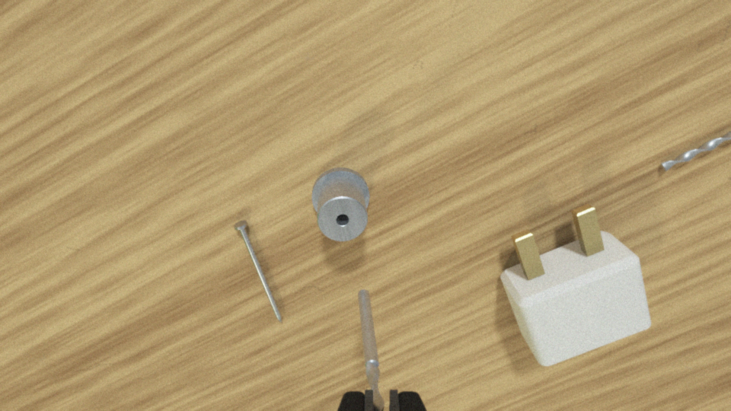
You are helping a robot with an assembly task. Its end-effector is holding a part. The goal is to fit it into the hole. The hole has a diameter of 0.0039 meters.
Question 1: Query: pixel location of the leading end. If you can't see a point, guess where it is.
[363, 293]
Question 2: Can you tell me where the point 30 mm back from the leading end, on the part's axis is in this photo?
[373, 373]
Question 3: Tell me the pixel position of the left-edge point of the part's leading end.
[357, 293]
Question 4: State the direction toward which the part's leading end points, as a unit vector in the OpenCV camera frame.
[-0.08, -0.46, 0.89]
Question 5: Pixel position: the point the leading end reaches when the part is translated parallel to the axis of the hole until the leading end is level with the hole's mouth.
[360, 269]
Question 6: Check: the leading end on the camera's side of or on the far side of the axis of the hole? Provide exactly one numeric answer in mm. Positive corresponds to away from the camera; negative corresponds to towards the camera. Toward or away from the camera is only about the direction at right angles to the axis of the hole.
18.6
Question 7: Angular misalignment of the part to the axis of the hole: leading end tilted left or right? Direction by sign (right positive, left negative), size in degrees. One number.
0
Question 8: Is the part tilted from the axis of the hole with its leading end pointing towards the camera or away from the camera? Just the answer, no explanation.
towards
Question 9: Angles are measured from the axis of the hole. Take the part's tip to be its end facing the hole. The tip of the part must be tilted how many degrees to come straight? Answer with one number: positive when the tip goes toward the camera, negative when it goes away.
-2°
